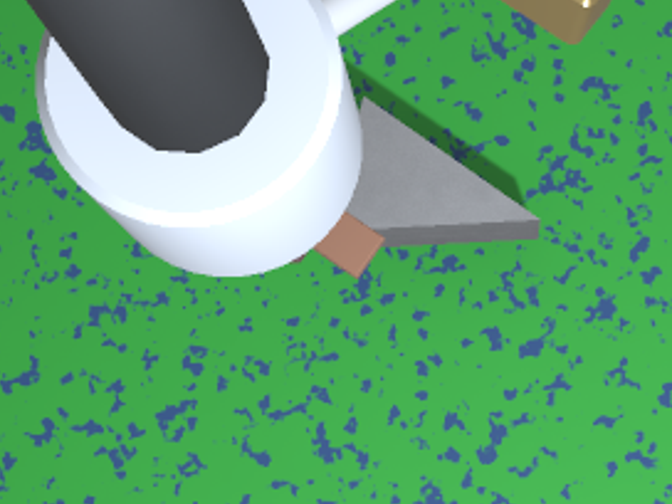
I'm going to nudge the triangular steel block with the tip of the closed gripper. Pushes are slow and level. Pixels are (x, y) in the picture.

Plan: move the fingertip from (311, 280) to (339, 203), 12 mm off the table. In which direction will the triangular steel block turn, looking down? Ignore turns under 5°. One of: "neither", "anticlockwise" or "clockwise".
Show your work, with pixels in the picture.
In the picture, it goes mostly up.
The center of mass is at (411, 193).
The push's line passes left of the center of mass.
Pushing up, left of the center of mass, turns it clockwise.
Answer: clockwise
